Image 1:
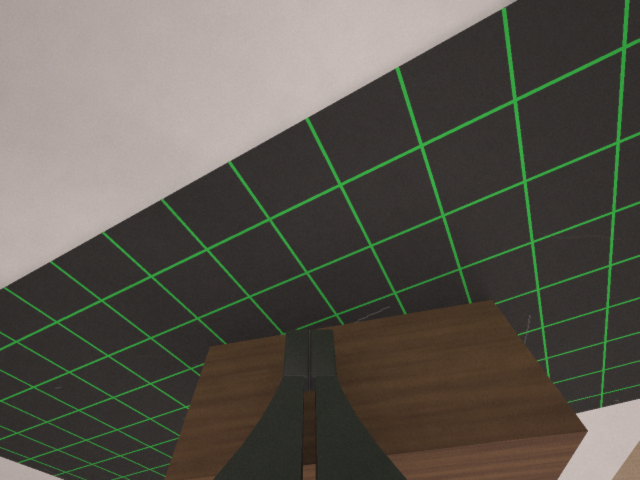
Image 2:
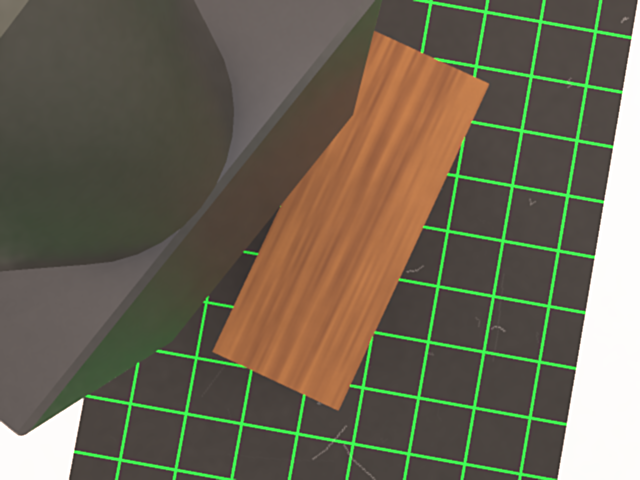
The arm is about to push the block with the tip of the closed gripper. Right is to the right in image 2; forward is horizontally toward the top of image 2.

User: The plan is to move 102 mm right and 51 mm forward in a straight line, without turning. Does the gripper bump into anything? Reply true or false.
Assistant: true
